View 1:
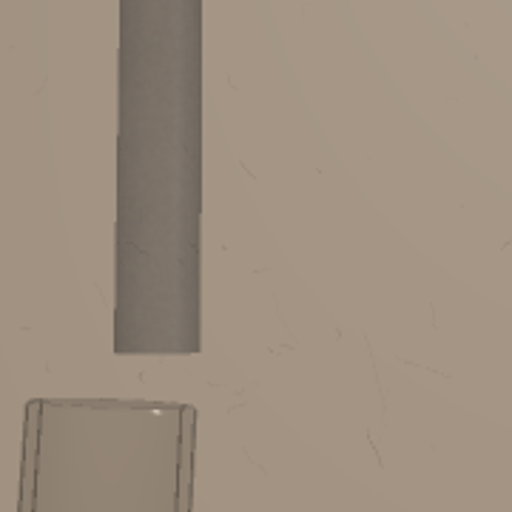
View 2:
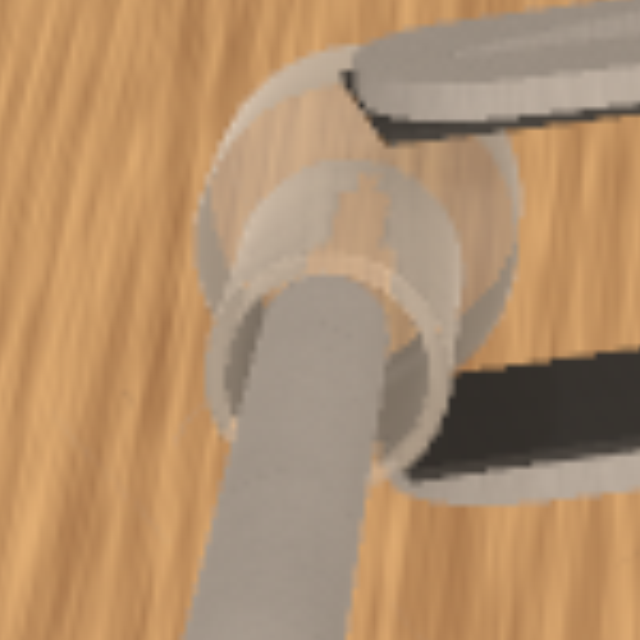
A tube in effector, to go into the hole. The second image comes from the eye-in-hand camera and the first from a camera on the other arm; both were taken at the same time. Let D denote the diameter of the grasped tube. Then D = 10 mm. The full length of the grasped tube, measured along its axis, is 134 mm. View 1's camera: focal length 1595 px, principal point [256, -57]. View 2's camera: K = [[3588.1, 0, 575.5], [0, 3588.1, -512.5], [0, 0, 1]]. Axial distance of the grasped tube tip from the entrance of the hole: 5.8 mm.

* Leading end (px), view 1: [157, 352]
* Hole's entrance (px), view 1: [111, 403]
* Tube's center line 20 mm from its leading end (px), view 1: [159, 178]
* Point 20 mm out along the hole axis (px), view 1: [122, 226]
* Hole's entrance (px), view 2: [327, 375]
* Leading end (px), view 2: [324, 335]
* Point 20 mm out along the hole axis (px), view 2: [309, 457]
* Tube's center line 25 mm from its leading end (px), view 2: [301, 454]
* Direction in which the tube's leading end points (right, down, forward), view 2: [0.00, -0.10, 0.99]
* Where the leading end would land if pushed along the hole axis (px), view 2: [329, 314]
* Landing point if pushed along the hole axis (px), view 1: [154, 405]
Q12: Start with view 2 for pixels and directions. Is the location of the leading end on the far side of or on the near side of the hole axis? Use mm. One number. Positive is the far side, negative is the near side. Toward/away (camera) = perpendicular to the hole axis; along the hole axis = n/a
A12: -4.9
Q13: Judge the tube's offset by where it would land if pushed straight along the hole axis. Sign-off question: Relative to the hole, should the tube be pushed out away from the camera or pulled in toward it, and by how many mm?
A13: Out away from the camera, 4.9 mm
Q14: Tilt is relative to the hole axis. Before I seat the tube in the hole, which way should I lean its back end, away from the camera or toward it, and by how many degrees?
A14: Toward the camera, by 2.5 degrees.
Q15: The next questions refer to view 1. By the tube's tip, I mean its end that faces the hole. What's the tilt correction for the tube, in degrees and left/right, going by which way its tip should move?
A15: 2.6° left
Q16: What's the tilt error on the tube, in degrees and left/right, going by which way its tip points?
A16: 2.6° right
